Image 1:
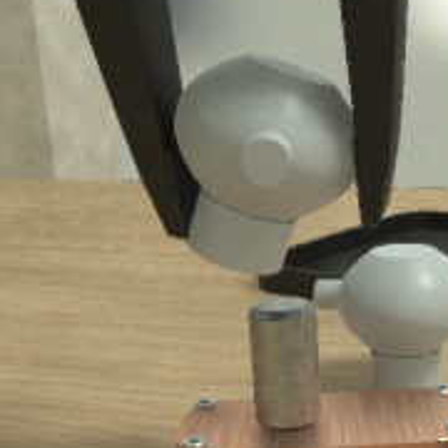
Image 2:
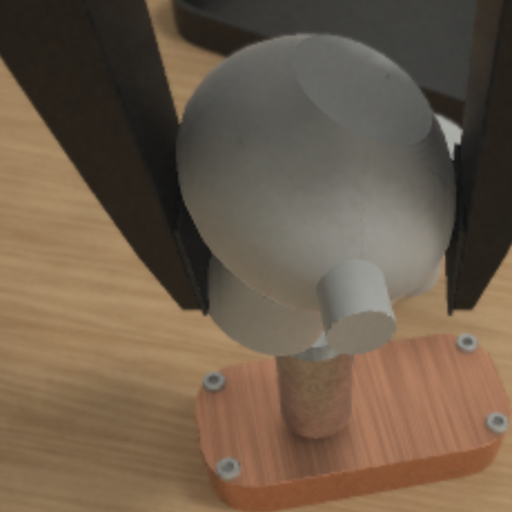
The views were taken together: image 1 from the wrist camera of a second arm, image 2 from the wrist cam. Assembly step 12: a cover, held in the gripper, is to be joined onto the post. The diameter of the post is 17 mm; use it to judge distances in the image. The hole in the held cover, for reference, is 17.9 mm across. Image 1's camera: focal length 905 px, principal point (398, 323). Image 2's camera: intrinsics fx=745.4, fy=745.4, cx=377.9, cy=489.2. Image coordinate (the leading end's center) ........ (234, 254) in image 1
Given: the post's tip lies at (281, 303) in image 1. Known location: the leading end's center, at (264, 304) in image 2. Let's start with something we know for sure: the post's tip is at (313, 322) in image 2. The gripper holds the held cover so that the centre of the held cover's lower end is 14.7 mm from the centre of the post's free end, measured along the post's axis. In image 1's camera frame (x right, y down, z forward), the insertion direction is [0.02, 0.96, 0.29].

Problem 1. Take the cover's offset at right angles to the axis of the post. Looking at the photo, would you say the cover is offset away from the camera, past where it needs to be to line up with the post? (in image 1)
No
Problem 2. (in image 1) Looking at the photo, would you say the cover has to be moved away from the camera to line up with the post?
Yes
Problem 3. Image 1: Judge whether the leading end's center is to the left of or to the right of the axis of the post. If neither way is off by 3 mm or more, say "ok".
left
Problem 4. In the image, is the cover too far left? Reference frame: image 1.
Yes
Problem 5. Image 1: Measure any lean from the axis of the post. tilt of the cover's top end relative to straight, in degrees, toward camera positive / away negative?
+7°
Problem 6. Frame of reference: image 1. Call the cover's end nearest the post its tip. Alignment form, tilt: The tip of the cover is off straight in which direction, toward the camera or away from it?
The tip is off straight by 7° away from the camera.
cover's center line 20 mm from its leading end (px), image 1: (259, 174)
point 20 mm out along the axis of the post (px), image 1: (276, 224)
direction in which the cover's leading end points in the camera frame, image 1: [-0.34, 0.88, 0.32]
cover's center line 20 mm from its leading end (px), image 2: (302, 223)
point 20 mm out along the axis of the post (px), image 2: (311, 246)
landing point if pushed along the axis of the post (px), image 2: (270, 357)
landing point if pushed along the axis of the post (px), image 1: (238, 314)
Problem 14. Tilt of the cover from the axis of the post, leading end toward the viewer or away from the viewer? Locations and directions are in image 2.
away
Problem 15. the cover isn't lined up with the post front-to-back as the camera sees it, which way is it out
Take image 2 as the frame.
forward, toward the camera
